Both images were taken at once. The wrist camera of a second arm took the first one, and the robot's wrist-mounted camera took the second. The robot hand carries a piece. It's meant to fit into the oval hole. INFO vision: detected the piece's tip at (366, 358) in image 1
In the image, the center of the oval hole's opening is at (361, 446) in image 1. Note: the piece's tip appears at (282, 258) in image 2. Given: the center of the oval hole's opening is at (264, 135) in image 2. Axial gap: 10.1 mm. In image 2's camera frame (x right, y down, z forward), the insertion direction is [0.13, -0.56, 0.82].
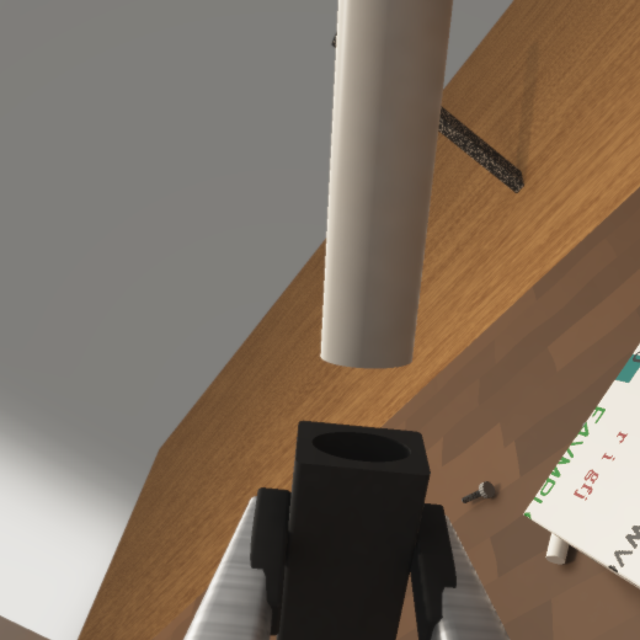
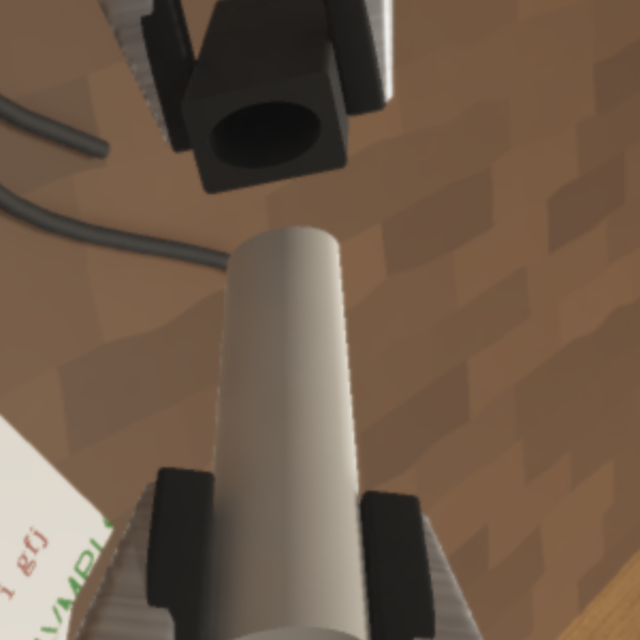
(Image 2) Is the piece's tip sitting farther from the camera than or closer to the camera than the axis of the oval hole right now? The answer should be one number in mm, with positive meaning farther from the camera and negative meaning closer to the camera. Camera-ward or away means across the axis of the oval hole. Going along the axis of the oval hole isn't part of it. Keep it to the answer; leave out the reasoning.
14.8
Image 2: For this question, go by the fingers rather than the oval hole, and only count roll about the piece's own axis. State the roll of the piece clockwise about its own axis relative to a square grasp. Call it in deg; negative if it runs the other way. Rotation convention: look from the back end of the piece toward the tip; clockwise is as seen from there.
-21
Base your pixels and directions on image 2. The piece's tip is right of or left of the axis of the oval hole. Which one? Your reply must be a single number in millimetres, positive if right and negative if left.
5.3
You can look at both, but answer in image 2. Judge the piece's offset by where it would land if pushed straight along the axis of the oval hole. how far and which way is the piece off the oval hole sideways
5.3 mm right
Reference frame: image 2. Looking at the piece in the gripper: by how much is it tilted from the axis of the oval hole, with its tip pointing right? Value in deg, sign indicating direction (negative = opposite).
-3
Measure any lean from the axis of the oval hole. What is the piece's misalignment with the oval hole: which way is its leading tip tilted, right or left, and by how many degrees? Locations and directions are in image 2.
Left, 3 degrees
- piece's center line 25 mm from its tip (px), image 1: (377, 221)
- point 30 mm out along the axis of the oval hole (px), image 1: (387, 278)
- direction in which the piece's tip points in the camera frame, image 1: [-0.02, 0.88, 0.48]
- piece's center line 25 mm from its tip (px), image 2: (282, 342)
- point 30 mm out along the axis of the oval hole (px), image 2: (248, 223)
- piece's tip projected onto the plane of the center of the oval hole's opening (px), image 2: (285, 228)
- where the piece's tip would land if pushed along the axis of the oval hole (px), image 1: (359, 406)
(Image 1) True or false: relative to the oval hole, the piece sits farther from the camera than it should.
True
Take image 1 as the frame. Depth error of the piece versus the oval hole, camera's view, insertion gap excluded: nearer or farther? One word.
farther
